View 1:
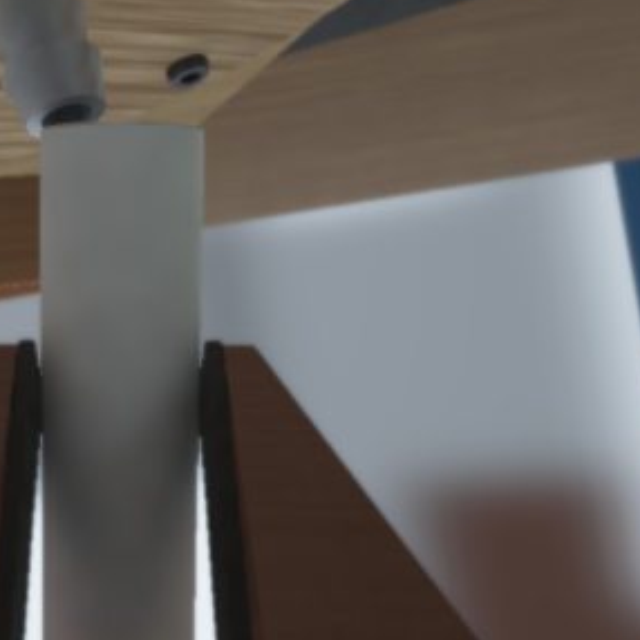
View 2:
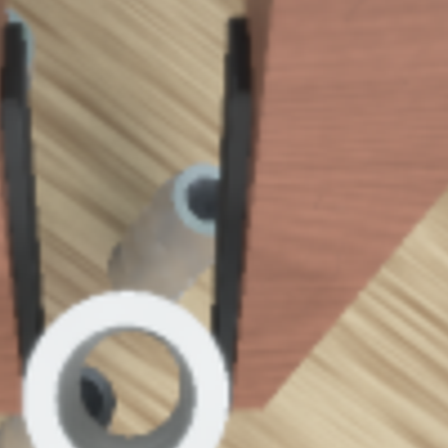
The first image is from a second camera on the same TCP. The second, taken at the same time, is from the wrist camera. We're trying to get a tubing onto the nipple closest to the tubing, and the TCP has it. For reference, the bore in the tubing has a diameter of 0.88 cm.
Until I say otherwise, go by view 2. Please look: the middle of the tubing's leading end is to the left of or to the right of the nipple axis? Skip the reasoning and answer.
right

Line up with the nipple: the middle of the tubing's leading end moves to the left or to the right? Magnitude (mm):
left, 4 mm

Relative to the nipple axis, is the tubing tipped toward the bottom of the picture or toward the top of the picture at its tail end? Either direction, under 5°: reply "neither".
down

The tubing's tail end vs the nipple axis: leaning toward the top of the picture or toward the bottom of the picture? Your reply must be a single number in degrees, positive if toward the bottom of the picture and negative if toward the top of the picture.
+19

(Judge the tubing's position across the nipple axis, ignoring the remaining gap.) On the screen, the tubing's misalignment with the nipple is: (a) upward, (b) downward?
(a) upward

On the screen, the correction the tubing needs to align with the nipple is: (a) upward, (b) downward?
(b) downward
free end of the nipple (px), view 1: x=66, y=117
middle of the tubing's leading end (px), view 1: x=121, y=129
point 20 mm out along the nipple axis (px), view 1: x=142, y=358
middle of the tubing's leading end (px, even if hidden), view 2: x=129, y=384
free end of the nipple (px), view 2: x=80, y=400
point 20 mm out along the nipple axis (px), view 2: x=149, y=322
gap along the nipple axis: 3 mm
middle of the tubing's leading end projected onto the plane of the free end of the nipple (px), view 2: x=120, y=393
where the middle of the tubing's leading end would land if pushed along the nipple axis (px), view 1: x=111, y=99

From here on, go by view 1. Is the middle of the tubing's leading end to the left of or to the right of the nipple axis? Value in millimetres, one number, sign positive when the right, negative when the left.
+4

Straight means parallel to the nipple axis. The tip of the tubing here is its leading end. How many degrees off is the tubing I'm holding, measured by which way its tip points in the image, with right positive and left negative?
18°

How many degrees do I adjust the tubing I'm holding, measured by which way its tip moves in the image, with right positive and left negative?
-18°
